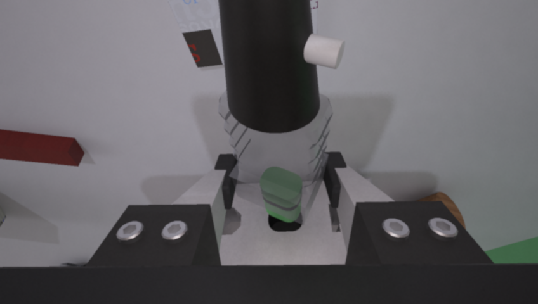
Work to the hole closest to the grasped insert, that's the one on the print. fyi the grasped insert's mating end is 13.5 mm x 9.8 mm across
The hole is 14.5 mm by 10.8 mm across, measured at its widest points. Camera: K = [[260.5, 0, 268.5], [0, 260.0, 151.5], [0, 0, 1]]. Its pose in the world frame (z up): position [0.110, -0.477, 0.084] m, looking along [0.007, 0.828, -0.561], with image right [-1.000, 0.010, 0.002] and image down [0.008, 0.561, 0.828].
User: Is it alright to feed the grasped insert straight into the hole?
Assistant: Not yet. Twist the grasped insert 26 degrees anticlockwise, as seen from its tail end. Then slide it straight in.
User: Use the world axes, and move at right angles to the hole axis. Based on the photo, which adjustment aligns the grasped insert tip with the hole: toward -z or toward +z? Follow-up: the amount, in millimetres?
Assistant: +z, 0.3 mm
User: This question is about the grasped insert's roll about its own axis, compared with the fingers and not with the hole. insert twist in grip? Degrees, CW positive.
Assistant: +26°
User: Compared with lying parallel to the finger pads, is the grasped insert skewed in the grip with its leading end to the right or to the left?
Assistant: right
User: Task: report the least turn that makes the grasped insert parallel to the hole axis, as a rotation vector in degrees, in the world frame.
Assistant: [0, 0, 0]
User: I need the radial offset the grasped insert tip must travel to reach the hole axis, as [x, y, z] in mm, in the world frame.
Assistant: [-0.4, 0.0, 0.3]
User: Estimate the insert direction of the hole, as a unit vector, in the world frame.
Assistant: [-0.07, 1.00, 0.00]
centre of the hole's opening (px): (285, 218)
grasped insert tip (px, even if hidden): (283, 207)
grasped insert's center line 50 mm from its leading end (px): (275, 125)
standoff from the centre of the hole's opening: 11.6 mm
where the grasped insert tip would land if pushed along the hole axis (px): (284, 218)
